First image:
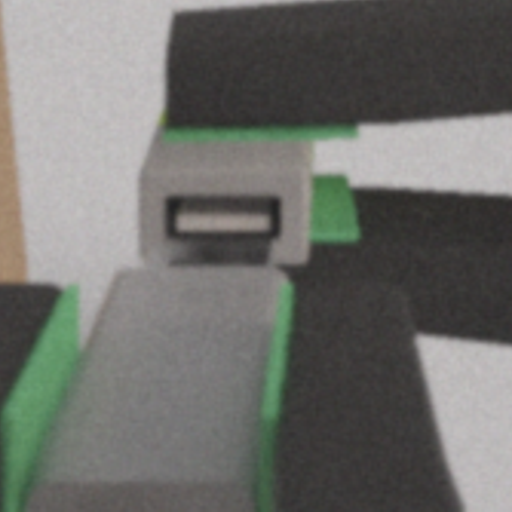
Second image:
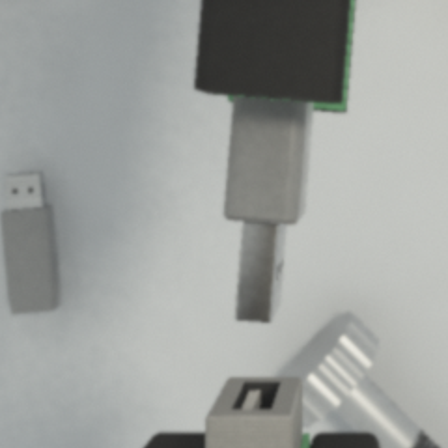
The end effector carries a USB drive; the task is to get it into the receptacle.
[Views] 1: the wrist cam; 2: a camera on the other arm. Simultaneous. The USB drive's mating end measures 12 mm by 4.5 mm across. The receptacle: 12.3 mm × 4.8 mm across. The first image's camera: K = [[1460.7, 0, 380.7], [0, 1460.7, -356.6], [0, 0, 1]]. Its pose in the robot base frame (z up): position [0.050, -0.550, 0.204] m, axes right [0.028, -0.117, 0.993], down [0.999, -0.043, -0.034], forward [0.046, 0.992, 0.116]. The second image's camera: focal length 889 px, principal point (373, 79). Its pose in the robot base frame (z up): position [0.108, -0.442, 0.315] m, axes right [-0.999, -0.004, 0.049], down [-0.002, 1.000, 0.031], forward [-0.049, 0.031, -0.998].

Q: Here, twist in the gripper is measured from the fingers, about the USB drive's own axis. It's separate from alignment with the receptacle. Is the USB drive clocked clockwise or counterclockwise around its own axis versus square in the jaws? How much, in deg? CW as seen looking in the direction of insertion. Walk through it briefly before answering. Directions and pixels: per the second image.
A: Across its leading end, its midline runs from (240, 311) to (276, 314)
Square in the fingers, that would run from (240, 311) to (276, 314)
So it's rolled about 0°
Answer: 0°
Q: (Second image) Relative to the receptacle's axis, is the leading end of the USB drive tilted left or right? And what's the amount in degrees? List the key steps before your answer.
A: Leading end at (258, 312)
20 mm back along its center line: (271, 155)
If it were straight, that would be at (259, 154)
The difference has a component of 11.6 px right
At about 7.85 px/mm, that's 11.6 / 7.85 = 1.5 mm
Its rear end leans asin(1.5 / 20) = 4° that way, so its leading end points left
Answer: Left, 4°
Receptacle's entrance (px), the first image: (222, 217)
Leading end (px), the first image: (213, 262)
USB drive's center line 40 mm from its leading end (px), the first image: (155, 486)
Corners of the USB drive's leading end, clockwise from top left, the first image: (152, 239), (274, 239), (274, 286), (151, 286)
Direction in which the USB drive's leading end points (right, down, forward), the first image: [-0.01, 0.03, 1.00]
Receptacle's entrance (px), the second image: (257, 394)
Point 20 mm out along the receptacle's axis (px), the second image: (258, 234)
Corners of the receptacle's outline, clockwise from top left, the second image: (244, 381), (281, 381), (271, 409), (231, 409)
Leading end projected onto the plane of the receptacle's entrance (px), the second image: (257, 394)
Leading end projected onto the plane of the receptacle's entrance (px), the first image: (222, 217)
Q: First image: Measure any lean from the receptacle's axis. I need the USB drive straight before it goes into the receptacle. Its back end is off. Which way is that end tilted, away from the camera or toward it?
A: Toward the camera.
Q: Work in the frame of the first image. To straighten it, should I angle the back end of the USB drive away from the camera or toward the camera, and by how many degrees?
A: Away from the camera, 4 degrees
